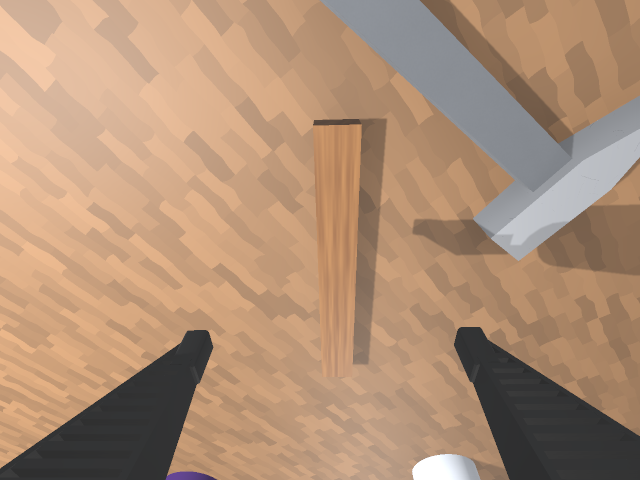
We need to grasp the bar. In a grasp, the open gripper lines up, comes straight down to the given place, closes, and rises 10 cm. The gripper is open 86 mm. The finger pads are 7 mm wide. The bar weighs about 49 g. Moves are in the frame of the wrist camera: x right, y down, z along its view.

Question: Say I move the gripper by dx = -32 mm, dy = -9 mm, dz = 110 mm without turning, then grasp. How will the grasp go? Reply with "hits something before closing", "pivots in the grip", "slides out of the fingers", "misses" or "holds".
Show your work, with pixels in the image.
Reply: Open fingertips: (219, 277) and (341, 275)
Their height above the table: 9 mm
Way in: a finger hits the bar at (343, 277).
Answer: hits something before closing

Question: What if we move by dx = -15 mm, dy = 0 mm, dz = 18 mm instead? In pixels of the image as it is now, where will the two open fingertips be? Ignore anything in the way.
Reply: (191, 325) and (400, 322)

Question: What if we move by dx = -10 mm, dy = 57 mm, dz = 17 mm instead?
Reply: (200, 464) and (411, 464)

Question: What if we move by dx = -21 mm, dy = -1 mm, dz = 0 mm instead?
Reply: (152, 336) and (395, 334)
